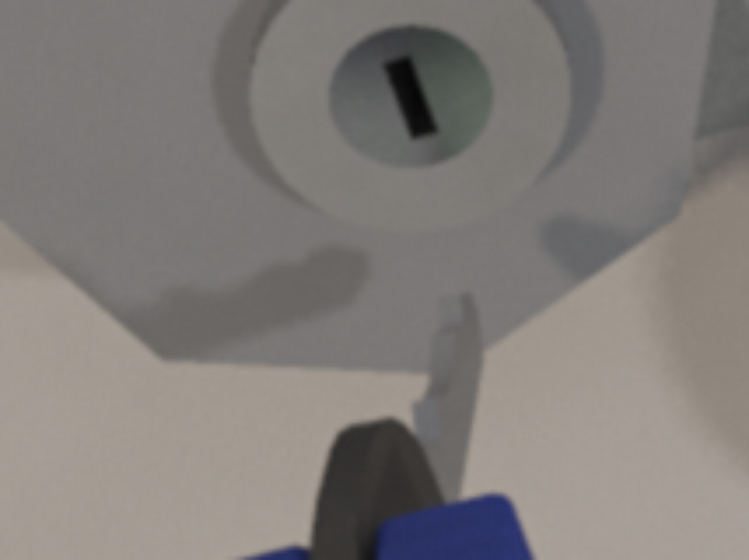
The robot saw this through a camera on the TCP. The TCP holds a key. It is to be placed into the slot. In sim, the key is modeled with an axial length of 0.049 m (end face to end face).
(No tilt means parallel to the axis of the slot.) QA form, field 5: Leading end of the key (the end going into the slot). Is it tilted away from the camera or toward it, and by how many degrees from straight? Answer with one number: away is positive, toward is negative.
3°

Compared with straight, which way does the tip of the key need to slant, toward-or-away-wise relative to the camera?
Toward the camera

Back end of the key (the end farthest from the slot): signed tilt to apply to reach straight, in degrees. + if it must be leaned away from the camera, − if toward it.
3°

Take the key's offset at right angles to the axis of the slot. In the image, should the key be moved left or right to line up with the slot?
Left

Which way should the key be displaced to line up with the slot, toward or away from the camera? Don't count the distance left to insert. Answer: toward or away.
toward

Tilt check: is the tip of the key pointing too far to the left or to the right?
right
